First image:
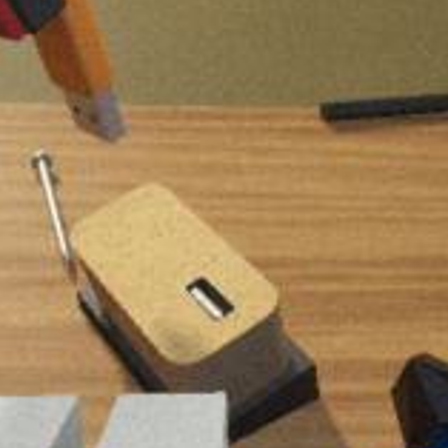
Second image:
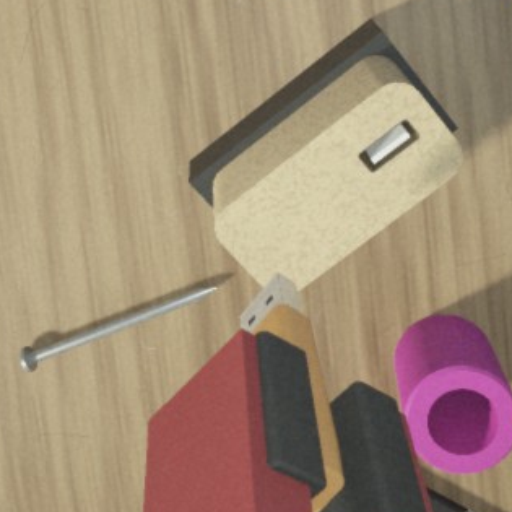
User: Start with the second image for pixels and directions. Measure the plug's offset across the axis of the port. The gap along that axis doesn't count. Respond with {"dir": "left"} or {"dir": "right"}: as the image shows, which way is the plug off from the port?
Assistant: {"dir": "left"}

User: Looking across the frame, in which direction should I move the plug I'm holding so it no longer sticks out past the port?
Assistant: To the right.

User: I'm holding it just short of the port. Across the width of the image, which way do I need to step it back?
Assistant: To the right.

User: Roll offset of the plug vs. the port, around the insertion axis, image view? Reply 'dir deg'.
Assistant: ccw 13

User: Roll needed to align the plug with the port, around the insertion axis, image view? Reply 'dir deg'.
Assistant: cw 13

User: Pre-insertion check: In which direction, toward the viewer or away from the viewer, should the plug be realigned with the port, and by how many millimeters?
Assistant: Toward the viewer, 11.2 mm
